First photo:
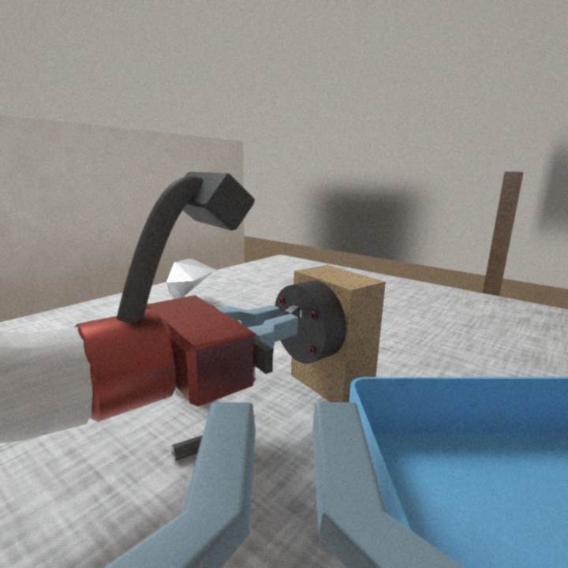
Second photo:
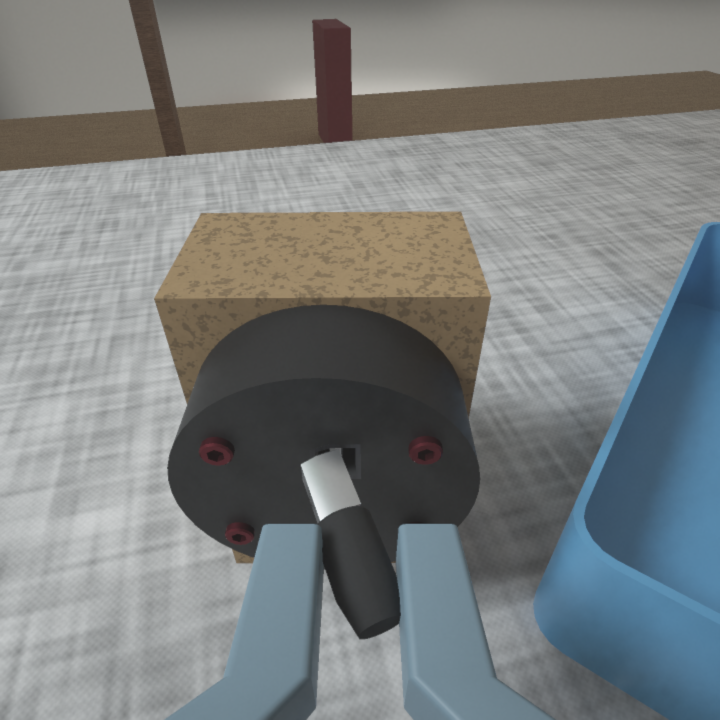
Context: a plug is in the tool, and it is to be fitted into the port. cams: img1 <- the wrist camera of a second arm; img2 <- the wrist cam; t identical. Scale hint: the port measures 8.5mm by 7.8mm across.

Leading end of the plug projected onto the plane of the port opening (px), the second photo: (320, 452)
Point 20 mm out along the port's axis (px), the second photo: (331, 557)
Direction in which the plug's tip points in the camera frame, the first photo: [0.52, -0.37, 0.77]
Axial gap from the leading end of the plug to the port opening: 3.0 mm
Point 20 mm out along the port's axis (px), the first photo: (279, 319)
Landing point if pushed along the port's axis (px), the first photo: (297, 309)
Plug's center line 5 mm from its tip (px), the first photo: (291, 313)
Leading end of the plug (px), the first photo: (294, 310)
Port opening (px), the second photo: (335, 462)
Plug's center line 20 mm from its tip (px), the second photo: (357, 565)
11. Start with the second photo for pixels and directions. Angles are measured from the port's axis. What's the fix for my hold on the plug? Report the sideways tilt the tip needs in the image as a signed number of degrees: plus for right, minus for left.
21.7°
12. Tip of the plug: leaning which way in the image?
Left
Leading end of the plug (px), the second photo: (319, 465)
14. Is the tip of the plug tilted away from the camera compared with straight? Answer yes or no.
no
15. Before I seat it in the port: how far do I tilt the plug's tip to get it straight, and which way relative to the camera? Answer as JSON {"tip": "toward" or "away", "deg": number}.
{"tip": "away", "deg": 7.0}
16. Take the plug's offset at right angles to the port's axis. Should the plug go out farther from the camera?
Yes
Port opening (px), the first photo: (299, 313)
